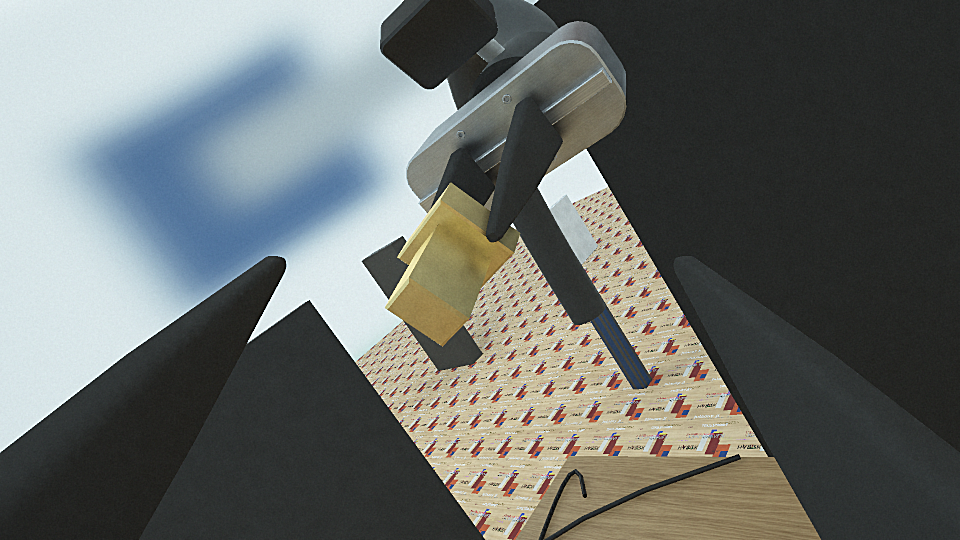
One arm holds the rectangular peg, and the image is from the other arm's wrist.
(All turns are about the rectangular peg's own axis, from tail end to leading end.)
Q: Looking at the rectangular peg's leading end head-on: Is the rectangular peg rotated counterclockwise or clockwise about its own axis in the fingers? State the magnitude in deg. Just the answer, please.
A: 15° counterclockwise

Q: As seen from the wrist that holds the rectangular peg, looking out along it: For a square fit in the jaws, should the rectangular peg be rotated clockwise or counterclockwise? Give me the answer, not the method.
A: Counterclockwise
